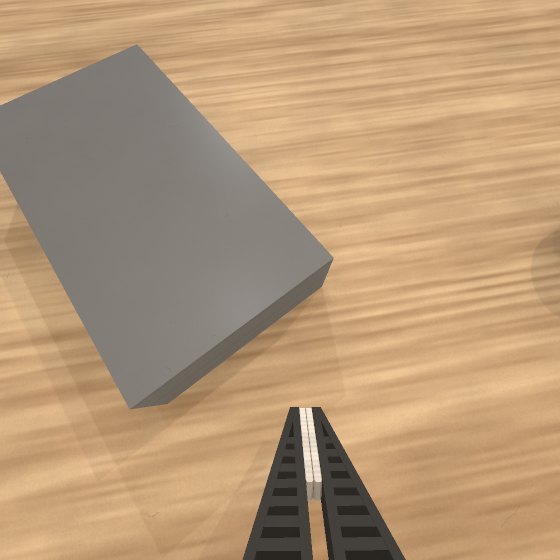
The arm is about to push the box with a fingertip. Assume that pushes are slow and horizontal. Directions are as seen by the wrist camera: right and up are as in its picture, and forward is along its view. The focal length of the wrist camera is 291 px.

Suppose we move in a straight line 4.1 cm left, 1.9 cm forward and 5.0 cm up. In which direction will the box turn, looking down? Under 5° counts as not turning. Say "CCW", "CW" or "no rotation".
no rotation

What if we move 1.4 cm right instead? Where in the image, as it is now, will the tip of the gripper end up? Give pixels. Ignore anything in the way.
(339, 415)

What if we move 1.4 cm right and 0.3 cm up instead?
(338, 408)

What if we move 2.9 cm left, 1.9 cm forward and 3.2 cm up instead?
(240, 329)

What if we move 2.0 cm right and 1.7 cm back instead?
(366, 438)
